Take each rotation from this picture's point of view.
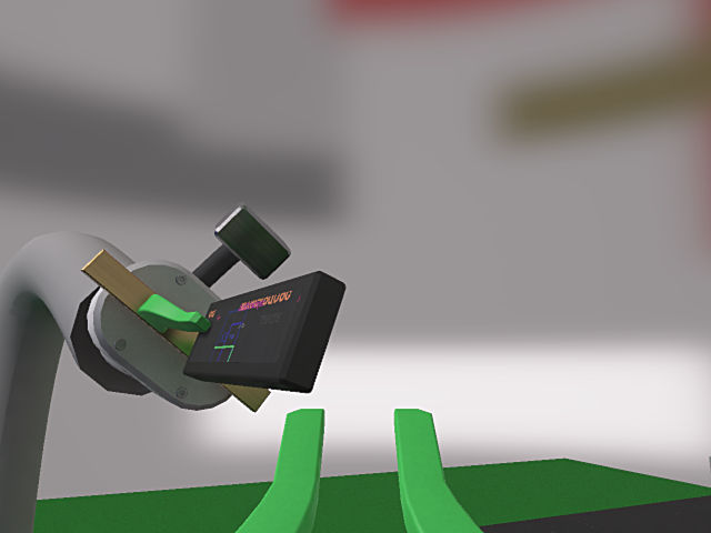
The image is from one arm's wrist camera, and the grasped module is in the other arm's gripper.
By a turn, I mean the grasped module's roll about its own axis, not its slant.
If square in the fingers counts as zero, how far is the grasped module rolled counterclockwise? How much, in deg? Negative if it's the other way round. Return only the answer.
18
